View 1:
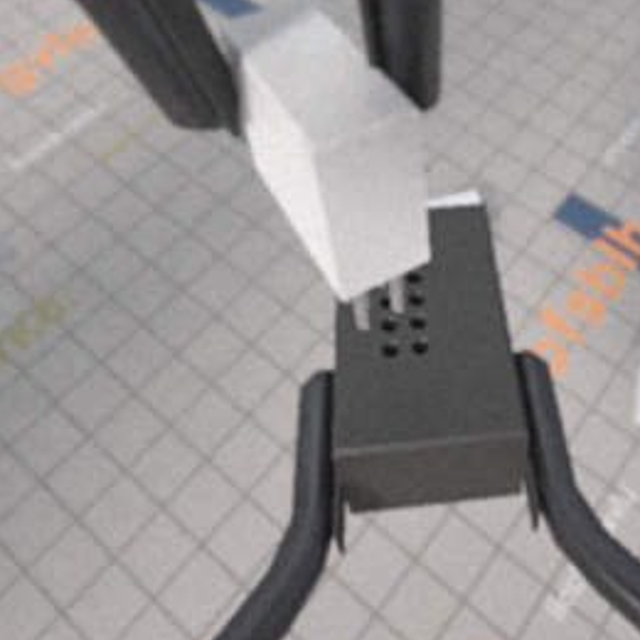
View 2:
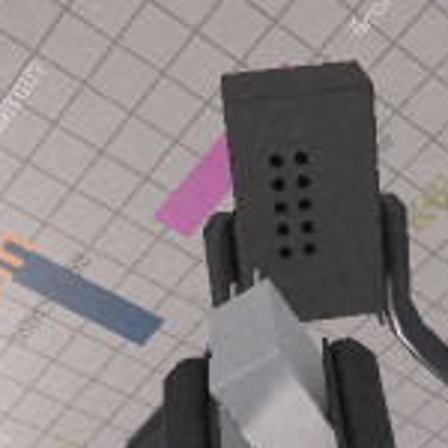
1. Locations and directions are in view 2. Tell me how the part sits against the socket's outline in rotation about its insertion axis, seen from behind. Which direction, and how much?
Counterclockwise, 26 degrees
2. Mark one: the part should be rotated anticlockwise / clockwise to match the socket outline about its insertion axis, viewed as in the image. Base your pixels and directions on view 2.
clockwise
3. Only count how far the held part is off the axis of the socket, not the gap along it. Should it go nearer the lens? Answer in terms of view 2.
Yes
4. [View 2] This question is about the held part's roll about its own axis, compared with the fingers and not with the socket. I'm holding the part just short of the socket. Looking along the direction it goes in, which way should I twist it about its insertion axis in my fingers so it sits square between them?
Clockwise
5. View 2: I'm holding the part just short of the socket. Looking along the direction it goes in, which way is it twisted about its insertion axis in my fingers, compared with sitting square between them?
Counterclockwise
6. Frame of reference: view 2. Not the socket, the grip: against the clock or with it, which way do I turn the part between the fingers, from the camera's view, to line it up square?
with
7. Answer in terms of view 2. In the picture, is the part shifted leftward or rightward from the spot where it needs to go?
It's shifted leftward.
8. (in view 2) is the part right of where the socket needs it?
no
